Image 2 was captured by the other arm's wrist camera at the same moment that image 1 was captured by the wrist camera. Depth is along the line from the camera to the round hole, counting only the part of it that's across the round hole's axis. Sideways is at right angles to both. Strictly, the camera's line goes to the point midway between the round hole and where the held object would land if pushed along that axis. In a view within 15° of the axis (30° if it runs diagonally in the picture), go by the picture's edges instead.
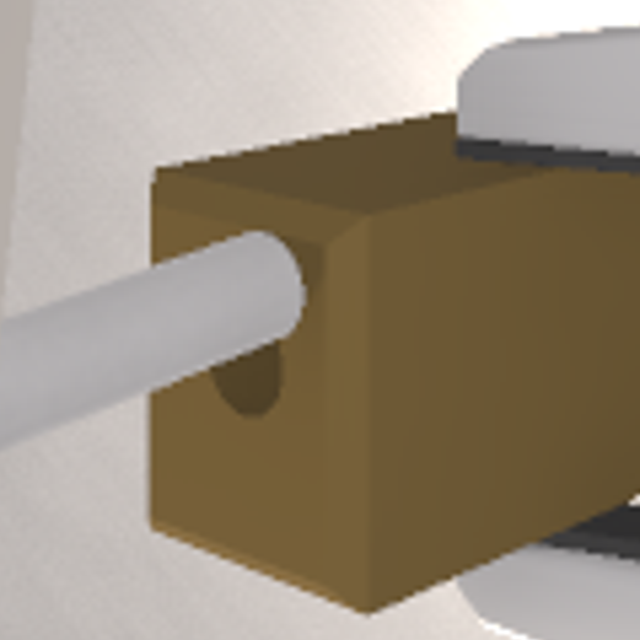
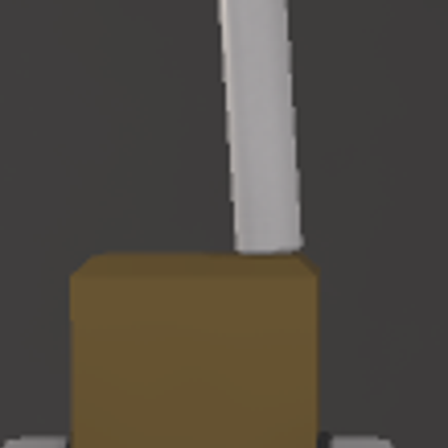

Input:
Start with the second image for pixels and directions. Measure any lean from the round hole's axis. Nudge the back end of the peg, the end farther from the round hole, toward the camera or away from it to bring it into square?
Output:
Away from it

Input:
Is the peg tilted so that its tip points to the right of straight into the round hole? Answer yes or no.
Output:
yes

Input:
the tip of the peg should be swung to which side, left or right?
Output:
left

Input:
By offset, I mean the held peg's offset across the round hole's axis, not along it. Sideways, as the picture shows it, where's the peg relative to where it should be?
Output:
Too far right

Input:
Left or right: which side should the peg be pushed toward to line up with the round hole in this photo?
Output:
left

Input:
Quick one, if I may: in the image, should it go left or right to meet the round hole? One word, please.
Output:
left

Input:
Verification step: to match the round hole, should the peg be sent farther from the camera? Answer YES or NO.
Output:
YES
